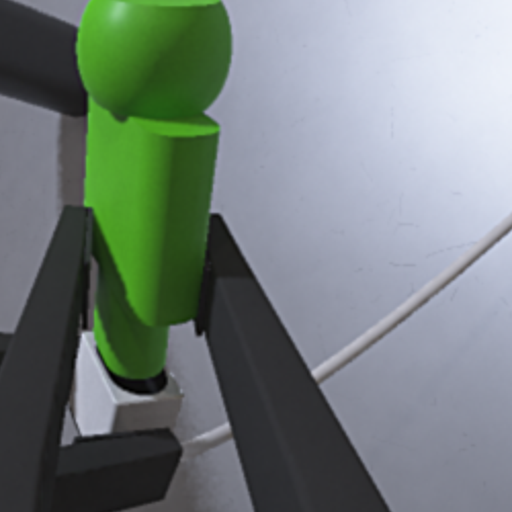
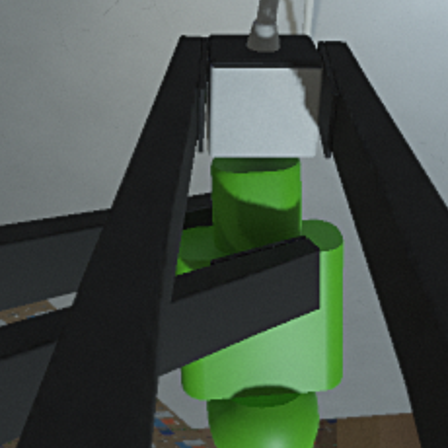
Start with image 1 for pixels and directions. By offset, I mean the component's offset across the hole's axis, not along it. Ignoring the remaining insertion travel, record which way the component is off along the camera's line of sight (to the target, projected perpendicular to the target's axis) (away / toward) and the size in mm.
Toward, 1.6 mm

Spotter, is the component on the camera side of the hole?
Yes

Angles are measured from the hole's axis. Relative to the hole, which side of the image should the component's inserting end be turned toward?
Left

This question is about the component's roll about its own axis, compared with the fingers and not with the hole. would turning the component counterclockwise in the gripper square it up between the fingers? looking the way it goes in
no

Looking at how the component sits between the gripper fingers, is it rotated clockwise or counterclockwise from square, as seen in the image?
Counterclockwise

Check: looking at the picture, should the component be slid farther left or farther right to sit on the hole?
Farther right

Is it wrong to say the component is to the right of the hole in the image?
Yes

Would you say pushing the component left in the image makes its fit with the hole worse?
Yes
